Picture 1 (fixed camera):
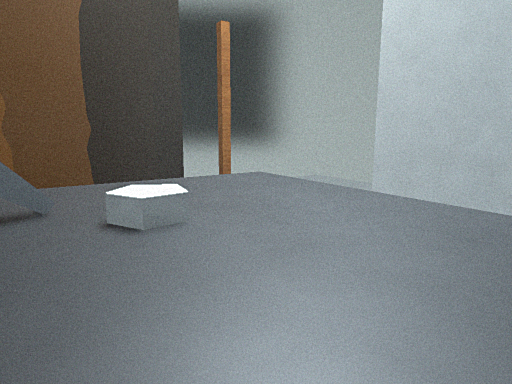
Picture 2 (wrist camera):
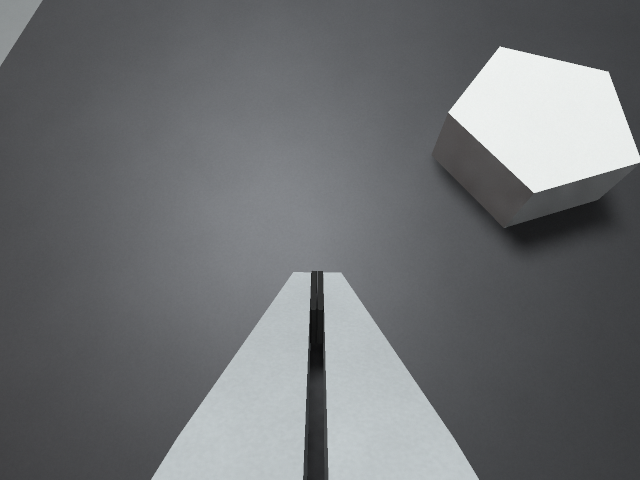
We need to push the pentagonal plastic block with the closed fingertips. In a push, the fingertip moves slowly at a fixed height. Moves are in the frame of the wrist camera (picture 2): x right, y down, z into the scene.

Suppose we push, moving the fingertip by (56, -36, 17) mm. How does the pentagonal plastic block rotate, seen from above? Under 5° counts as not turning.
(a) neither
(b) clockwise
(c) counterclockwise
a

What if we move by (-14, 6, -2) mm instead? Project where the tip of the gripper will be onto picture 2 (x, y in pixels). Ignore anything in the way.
(266, 308)

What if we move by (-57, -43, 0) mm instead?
(115, 136)
